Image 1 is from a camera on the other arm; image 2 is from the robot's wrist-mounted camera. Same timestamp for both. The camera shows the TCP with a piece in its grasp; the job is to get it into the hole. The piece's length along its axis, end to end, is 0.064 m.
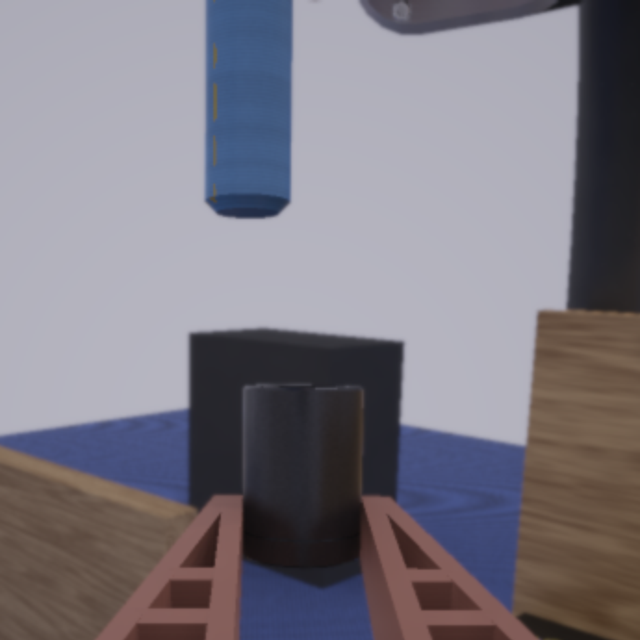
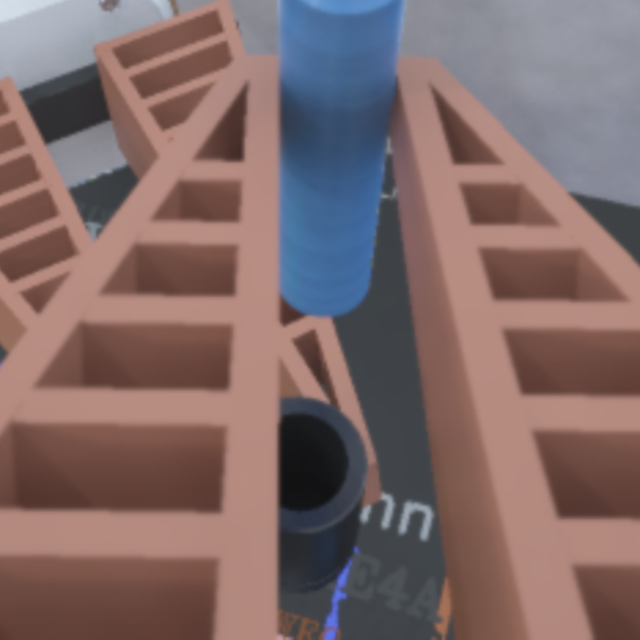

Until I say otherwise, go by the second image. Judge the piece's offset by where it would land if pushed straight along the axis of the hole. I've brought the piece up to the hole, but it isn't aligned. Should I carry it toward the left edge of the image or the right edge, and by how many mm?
The left edge, 2 mm
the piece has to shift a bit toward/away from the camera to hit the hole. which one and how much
toward, 15 mm
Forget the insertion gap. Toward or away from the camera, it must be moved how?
Toward the camera
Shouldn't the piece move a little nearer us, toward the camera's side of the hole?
Yes
